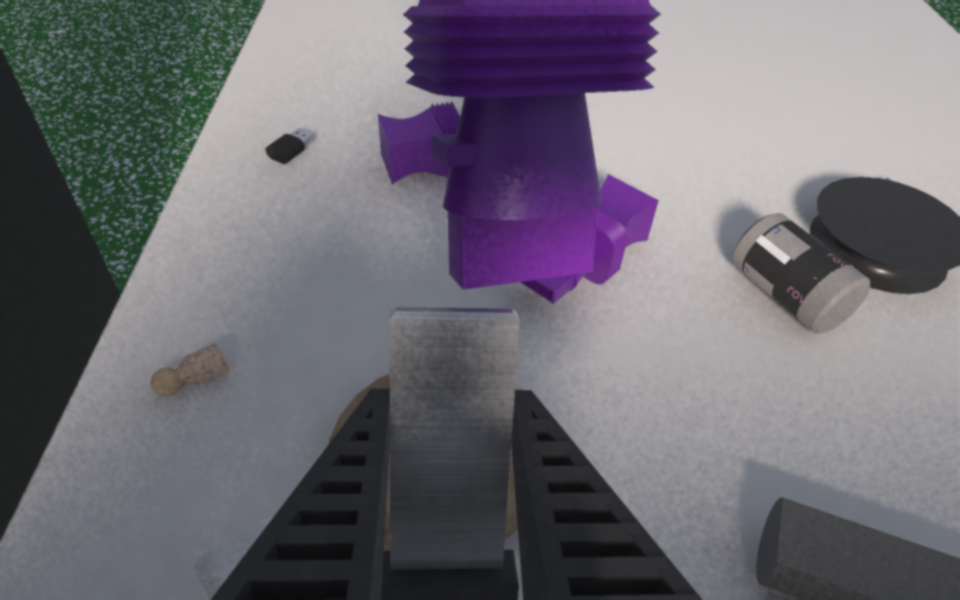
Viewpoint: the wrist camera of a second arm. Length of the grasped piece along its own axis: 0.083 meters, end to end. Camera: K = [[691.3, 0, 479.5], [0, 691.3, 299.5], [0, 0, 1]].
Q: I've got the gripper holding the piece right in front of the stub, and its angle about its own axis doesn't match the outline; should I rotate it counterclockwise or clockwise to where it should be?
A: Rotate it 15.8° clockwise.
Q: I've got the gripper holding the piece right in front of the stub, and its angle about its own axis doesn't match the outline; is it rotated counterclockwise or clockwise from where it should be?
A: It's rotated 15.8° counterclockwise from where it should be.
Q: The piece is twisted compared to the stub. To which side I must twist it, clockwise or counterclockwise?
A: Clockwise
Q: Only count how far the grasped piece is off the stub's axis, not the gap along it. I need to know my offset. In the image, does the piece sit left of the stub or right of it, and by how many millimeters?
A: Right of it, 12.8 mm
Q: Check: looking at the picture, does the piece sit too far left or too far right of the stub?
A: Too far right
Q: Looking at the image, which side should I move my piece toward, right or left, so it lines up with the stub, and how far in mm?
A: Left, 12.8 mm
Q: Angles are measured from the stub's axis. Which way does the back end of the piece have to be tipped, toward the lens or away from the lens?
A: Away from the lens
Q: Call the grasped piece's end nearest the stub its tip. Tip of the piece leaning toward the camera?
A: No
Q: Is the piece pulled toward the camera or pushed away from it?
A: pushed
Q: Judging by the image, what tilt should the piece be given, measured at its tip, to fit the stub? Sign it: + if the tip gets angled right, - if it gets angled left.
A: -2.6°
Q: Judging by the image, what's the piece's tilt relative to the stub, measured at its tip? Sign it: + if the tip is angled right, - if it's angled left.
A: 2.6°
